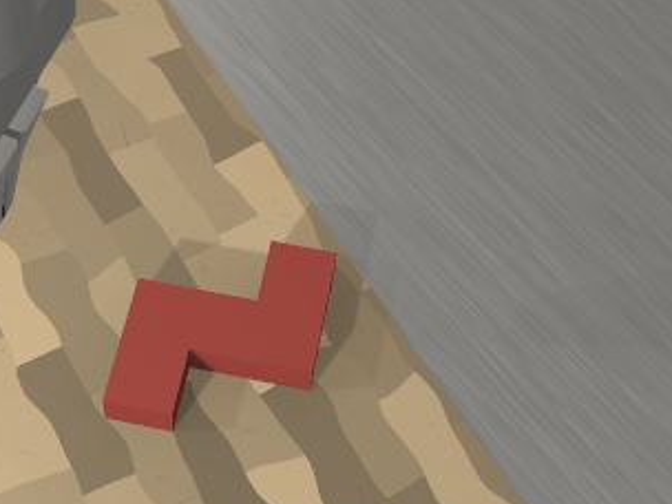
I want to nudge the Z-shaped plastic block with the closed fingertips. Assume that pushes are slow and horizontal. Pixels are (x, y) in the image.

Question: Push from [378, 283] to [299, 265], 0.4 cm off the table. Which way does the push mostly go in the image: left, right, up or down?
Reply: left

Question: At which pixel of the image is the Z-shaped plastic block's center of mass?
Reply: [223, 333]

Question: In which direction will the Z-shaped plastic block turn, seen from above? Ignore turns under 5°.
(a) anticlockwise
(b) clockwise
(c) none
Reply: a
